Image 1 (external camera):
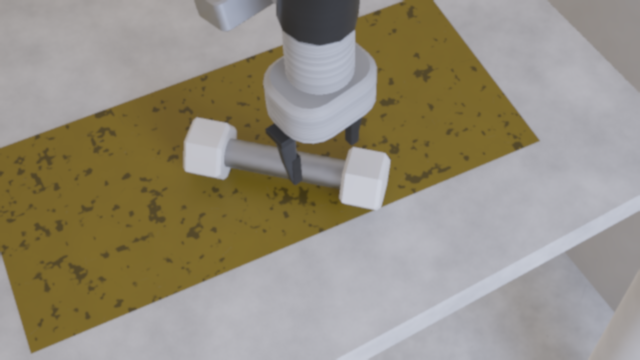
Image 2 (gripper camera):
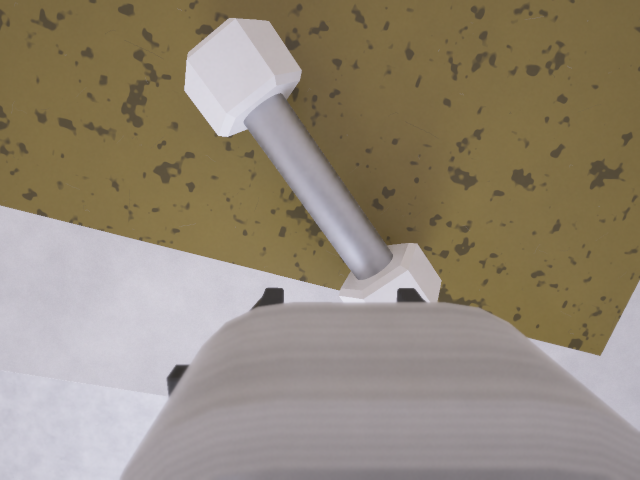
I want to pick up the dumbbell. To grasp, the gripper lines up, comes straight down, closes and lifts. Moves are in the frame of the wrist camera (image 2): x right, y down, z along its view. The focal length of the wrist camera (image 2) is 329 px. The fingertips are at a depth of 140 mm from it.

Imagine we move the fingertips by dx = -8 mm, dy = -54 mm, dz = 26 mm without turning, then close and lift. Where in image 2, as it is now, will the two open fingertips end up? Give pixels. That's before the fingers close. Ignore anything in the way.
(274, 180) and (369, 180)

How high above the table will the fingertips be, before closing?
28 mm

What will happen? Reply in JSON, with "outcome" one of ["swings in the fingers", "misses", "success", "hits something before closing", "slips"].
{"outcome": "slips"}
